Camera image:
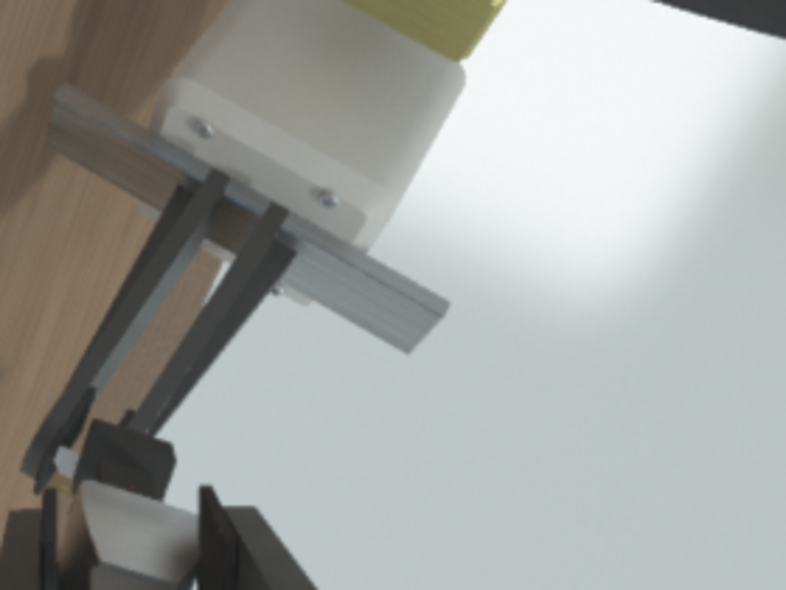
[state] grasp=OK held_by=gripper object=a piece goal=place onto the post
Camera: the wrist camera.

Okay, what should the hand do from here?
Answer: Swing the piece's rear end 2° to the right and 19° toward the top of the picture, pivoting on its leading end. Turn it 4° clockwise, as seen from its rear end. Shift the piece 9.2 mm to the left. Then slide it straight on.
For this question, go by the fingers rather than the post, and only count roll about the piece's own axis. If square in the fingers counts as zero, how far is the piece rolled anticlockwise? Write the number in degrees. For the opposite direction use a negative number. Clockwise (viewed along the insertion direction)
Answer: -18
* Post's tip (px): (73, 459)
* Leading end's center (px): (123, 460)
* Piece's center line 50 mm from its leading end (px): (126, 559)
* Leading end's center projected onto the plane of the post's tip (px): (122, 461)
